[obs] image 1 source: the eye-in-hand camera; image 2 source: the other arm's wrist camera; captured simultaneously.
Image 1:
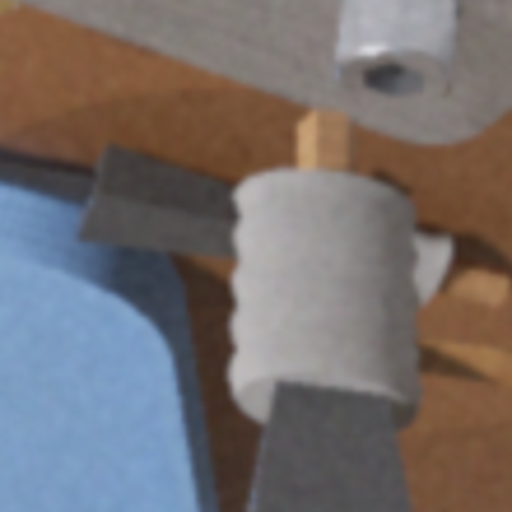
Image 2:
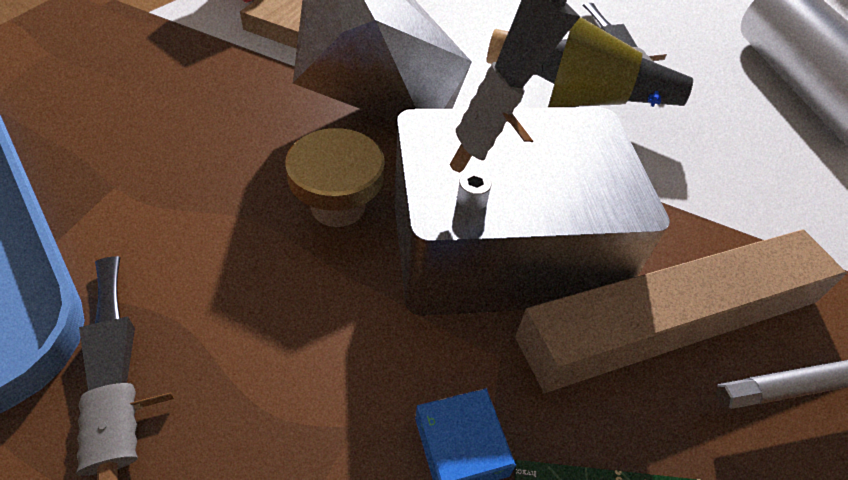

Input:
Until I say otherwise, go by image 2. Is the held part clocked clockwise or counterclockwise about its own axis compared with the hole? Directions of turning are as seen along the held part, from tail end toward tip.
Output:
Counterclockwise

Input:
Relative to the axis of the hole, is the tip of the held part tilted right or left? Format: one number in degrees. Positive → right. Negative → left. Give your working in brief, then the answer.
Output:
Tip at [456, 167]
50 mm back along its center line: [545, 13]
If it were straight, that would be at [481, 7]
The difference has a component of 65.3 px right
At about 4.29 px/mm, that's 65.3 / 4.29 = 15.2 mm
Its tail end leans asin(15.2 / 50) = 18° that way, so its tip points left
=> -18

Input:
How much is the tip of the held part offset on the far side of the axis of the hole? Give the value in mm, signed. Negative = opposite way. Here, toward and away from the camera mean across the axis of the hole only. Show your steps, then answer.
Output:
Image 2: tip at [456, 167], hole at [475, 181]
Image 1: tip at [326, 128], hole at [393, 80]
Let g be the gap along the axis, d the offset away from image 2's camera, and s the offset to the right in image 2
s ≈ -6.4 mm
In image 2 it looks 2.9 mm out along the axis: 0.72 g + 0.69 d + 0.02 s = 2.9
In image 1 it looks 4.6 mm out along the axis: 0.86 g - 0.34 d - 0.38 s = 4.6
Solving: g = 3.0 mm, d = 1.2 mm
=> 1.2

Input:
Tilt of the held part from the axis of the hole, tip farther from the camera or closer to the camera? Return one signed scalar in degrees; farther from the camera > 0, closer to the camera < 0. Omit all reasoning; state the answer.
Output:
-9
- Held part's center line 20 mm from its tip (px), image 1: [326, 296]
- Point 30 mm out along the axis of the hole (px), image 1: [356, 410]
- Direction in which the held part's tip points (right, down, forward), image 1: [0.00, -0.63, 0.78]
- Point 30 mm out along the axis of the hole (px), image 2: [492, 98]
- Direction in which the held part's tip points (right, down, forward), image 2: [-0.39, 0.66, 0.64]
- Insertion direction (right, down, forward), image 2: [-0.07, 0.64, 0.77]
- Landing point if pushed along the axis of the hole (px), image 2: [455, 175]
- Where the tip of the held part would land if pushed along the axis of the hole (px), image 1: [330, 97]
